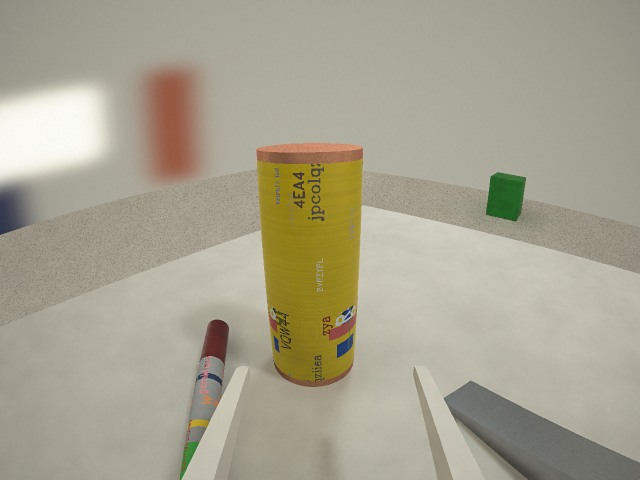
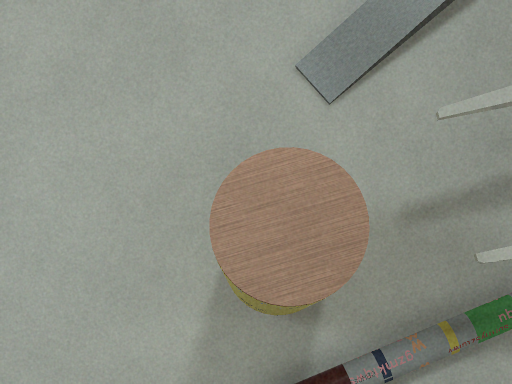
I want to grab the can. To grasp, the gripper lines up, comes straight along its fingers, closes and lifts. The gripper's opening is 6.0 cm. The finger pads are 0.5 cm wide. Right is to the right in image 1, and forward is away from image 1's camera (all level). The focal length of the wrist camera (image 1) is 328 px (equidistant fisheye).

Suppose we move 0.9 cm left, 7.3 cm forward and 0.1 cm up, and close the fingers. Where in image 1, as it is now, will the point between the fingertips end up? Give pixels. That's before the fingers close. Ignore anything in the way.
(311, 277)

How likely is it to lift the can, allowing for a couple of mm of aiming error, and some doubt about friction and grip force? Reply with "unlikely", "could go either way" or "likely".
likely

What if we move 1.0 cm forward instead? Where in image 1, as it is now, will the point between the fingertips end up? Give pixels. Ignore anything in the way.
(331, 354)

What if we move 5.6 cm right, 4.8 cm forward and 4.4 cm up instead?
(453, 214)

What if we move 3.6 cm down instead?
(330, 429)

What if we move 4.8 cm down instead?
(330, 443)
